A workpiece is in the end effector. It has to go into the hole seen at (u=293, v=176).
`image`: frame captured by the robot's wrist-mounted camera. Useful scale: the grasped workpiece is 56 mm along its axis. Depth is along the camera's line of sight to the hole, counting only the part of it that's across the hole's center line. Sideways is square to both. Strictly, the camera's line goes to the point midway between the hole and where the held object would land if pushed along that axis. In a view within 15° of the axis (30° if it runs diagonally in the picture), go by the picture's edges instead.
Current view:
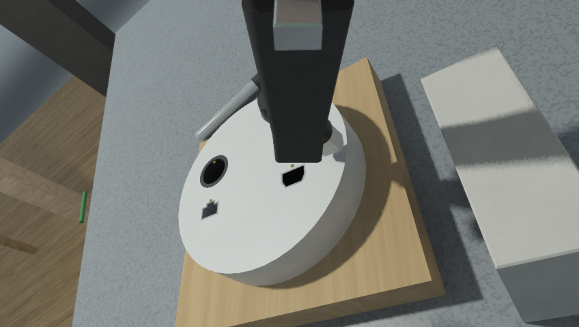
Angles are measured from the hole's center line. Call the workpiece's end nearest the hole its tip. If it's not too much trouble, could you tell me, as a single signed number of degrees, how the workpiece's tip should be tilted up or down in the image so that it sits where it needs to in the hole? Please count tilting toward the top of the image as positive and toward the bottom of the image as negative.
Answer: -6°

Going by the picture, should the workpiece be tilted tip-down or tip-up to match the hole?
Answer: tip-down

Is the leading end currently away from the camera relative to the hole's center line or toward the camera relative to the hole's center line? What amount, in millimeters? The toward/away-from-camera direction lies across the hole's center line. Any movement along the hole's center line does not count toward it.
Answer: 10.8 mm toward

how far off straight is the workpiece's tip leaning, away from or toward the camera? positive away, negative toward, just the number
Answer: +10°

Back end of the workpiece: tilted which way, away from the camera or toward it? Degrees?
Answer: Toward the camera, 10°

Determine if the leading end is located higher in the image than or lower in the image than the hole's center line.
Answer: Higher

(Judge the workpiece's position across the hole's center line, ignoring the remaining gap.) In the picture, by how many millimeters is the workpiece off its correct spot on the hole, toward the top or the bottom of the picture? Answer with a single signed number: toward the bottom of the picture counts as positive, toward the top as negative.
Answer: -25.6 mm

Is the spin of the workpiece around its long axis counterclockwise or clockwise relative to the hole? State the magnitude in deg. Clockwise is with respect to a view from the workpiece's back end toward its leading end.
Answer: 4° clockwise

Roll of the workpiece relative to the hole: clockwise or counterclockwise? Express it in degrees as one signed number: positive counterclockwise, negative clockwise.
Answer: -4
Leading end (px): (331, 146)
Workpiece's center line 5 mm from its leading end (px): (327, 142)
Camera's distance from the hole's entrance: 19.7 cm
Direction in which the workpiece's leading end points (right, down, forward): [0.52, 0.31, 0.79]
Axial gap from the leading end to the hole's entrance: 6.5 mm
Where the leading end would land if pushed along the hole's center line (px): (337, 152)
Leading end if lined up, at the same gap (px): (286, 171)
